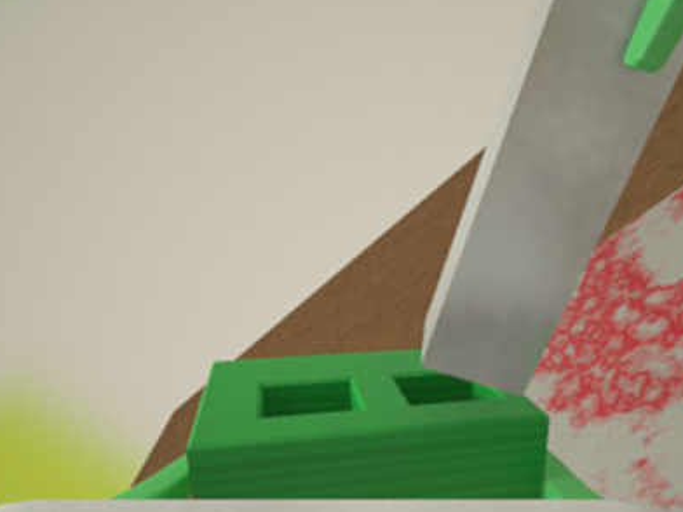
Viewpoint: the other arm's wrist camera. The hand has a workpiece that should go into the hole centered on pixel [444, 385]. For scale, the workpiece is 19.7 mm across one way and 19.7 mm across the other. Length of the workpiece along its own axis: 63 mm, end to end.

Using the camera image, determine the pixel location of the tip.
(470, 356)
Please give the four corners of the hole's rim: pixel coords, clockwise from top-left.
(392, 374), (472, 368), (502, 396), (411, 404)
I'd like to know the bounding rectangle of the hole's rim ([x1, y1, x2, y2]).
[392, 368, 502, 404]
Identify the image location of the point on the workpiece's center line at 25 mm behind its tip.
(520, 235)
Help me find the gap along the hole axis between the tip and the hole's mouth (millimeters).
12
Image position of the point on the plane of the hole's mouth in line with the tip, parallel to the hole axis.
(468, 413)
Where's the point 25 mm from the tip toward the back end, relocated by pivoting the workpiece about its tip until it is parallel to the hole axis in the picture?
(476, 223)
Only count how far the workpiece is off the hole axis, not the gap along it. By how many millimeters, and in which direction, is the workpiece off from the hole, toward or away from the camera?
17 mm toward the camera
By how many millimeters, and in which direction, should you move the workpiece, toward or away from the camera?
17 mm away from the camera
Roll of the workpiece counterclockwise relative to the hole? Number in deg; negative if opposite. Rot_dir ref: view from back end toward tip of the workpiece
-15
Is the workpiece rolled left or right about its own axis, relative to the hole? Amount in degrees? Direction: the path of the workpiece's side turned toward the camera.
15° left
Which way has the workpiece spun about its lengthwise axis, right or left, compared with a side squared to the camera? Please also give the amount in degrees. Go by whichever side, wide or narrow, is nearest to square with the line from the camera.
11° right
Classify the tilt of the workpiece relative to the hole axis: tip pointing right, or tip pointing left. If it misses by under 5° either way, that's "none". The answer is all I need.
Left
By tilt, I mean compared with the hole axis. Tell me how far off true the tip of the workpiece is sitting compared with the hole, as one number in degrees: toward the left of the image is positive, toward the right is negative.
18°
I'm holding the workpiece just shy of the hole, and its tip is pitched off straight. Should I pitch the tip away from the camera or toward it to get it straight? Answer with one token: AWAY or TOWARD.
TOWARD
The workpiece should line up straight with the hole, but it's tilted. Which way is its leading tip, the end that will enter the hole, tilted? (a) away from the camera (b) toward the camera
a
